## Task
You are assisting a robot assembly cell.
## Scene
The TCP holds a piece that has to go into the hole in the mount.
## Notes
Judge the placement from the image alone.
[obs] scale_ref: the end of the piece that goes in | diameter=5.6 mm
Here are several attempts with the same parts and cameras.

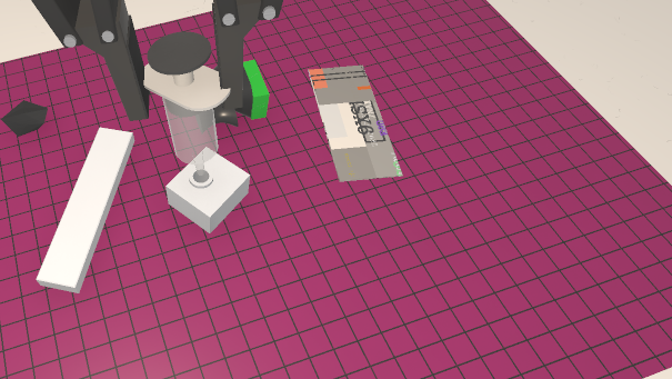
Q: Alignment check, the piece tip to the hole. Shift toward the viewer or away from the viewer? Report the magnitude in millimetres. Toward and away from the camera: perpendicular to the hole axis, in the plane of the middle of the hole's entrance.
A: 1.6 mm away

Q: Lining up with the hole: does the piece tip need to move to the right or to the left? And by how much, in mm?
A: 0.0 mm

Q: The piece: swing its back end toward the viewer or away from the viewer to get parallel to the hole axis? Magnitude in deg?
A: 5° toward

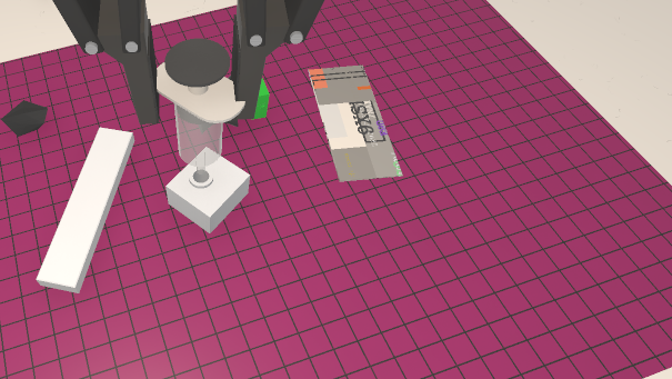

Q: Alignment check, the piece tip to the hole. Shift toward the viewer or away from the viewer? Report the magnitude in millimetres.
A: 0.0 mm

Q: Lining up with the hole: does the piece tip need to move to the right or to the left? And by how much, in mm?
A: 0.0 mm

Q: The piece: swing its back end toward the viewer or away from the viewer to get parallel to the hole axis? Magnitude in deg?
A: 0°
